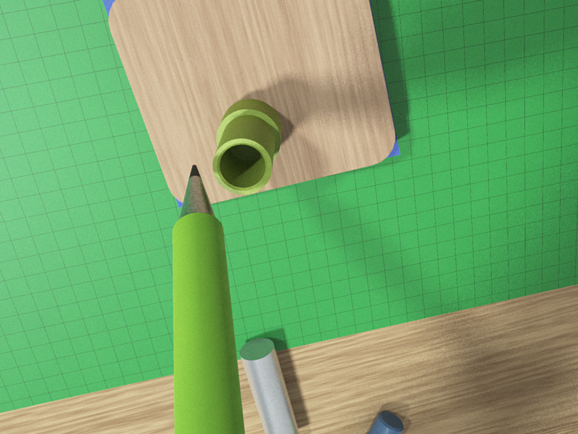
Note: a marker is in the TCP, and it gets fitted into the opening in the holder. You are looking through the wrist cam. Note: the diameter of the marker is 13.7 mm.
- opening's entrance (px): (242, 167)
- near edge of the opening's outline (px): (249, 146)
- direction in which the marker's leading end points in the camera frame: [-0.15, -0.64, 0.76]
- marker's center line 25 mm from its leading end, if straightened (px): (180, 198)
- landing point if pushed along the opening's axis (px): (195, 164)
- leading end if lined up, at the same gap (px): (242, 168)
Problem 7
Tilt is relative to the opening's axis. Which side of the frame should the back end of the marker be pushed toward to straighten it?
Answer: Left
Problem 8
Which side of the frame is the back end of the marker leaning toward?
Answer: Right
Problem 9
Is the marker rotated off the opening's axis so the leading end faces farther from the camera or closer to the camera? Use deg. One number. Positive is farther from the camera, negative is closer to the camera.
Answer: -11
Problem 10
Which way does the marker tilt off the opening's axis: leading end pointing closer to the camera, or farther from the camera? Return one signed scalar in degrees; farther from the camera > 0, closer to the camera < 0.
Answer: -11
